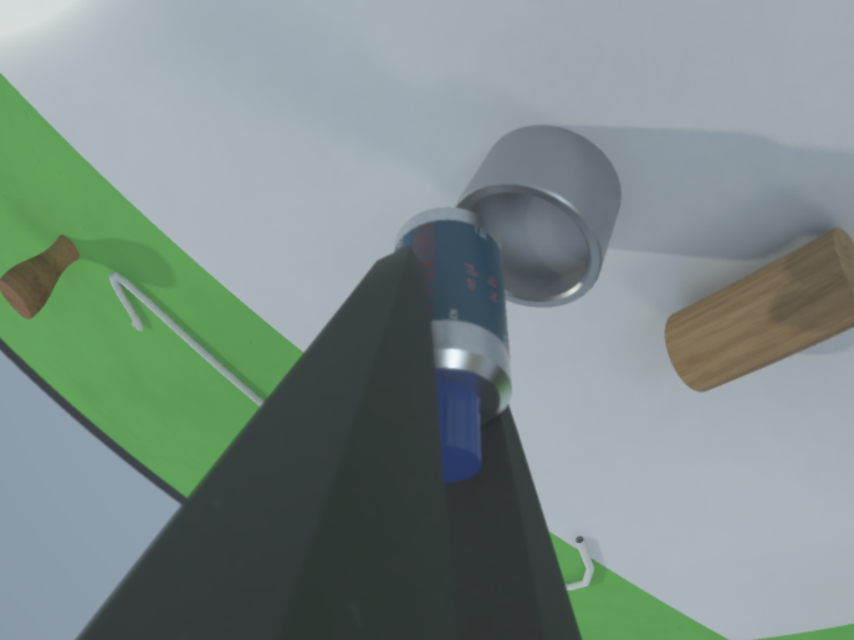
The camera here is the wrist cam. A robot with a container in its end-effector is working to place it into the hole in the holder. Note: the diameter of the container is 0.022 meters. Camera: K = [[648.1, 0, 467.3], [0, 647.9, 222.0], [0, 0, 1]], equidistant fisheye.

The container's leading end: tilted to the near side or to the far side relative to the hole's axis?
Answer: Far side

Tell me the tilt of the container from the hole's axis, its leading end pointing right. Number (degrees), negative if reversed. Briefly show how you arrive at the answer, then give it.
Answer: Leading end at [447, 244]
50 mm back along its center line: [444, 449]
If it were straight, that would be at [332, 435]
The difference has a component of 105.4 px right
At about 6.38 px/mm, that's 105.4 / 6.38 = 16.5 mm
Its back end leans asin(16.5 / 50) = 19° that way, so its leading end points left
Final answer: -19

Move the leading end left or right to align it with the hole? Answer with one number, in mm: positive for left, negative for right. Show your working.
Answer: Leading end at [447, 244], hole at [522, 250]
Gap along the axis ≈ 4.3 mm
Pushed straight in, it lands at [455, 231]
Its miss has a component of 67.9 px left
Scale that way ≈ 4.75 px/mm
Offset = 67.9 / 4.75 = 14.3 mm
Final answer: -14.3

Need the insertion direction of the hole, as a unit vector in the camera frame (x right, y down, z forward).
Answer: [0.35, -0.59, 0.72]

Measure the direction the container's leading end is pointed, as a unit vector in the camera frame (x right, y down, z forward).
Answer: [-0.01, -0.61, 0.80]
